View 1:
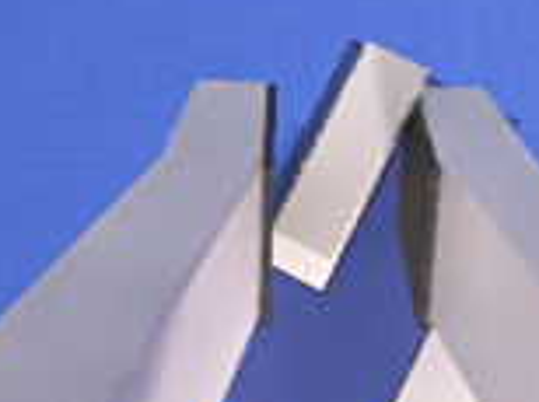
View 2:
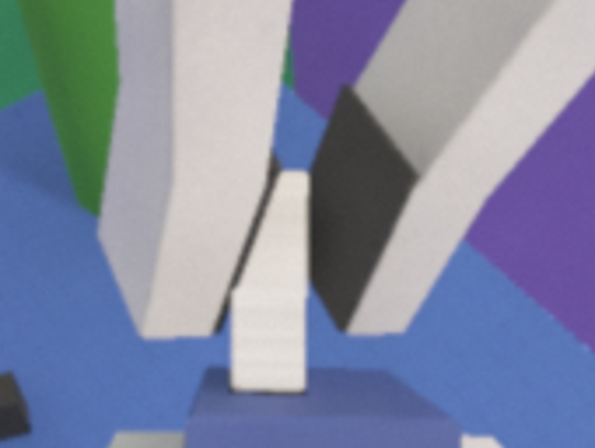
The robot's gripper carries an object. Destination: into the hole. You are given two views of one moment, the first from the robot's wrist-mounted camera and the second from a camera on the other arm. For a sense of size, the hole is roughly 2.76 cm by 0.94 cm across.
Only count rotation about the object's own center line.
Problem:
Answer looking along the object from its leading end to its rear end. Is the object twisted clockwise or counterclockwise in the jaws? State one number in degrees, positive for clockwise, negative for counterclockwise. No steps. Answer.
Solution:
-26.5
